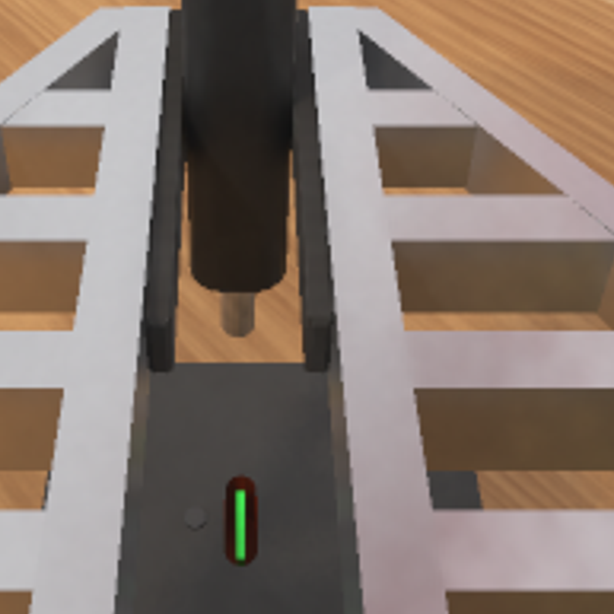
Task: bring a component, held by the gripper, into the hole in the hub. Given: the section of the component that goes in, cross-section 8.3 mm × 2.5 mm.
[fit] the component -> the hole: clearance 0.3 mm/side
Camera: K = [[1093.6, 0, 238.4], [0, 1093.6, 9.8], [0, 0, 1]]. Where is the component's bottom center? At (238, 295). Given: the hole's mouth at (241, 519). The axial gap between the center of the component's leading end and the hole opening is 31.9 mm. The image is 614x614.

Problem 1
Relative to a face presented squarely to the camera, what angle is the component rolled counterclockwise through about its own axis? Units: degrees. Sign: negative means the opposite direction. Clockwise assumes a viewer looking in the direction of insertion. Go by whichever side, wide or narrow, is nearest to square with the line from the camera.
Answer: 0
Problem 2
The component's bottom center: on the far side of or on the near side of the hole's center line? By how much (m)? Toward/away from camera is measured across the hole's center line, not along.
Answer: 0.0000 m
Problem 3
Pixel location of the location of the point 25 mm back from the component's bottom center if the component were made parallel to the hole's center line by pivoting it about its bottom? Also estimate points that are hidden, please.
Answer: (237, 38)
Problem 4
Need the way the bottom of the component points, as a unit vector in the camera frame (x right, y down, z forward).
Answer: [0.00, 0.82, 0.57]
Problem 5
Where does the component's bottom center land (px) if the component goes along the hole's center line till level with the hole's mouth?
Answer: (238, 519)
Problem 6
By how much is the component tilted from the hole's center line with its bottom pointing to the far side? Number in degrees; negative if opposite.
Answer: -1
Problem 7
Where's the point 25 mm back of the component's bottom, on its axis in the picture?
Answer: (239, 35)
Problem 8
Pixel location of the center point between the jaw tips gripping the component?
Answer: (238, 33)
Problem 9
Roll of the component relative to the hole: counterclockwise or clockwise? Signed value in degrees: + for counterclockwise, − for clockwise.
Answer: 0
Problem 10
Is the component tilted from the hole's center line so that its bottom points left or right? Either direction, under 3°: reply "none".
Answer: none
